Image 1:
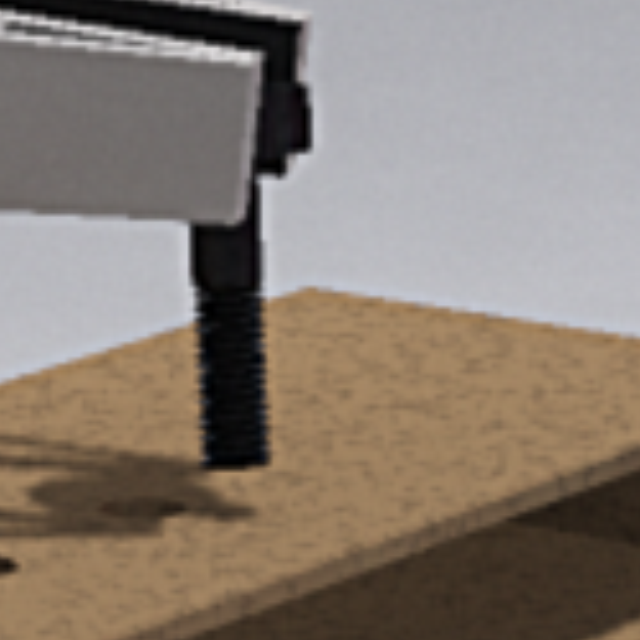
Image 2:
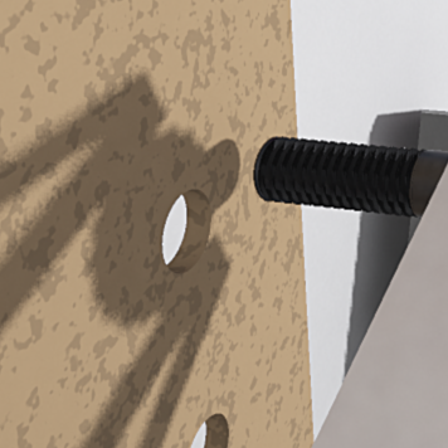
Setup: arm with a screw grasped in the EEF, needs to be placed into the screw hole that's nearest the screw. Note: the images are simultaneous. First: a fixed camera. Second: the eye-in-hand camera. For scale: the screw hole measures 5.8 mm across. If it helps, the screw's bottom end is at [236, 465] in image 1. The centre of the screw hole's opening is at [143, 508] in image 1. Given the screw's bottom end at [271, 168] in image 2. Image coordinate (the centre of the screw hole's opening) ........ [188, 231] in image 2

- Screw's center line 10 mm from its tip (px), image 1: [229, 316]
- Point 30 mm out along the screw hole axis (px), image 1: [142, 67]
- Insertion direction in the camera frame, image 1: [0.02, 0.97, 0.24]
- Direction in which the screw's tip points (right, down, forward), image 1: [0.06, 0.99, 0.14]
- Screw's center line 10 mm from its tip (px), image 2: [395, 180]
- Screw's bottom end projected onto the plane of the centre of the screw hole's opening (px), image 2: [229, 164]
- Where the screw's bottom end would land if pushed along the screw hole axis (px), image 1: [235, 513]
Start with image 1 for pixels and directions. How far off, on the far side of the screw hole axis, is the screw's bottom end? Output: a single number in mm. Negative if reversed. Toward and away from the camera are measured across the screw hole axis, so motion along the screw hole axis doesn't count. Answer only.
-1
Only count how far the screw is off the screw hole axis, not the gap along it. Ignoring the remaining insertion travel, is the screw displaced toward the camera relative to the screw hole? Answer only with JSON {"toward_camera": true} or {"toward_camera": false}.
{"toward_camera": true}
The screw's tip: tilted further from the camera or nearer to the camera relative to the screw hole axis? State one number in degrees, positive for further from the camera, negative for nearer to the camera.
-5
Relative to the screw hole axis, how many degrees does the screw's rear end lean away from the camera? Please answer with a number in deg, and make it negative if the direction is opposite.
5
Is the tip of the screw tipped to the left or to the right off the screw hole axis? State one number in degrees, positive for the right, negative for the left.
3
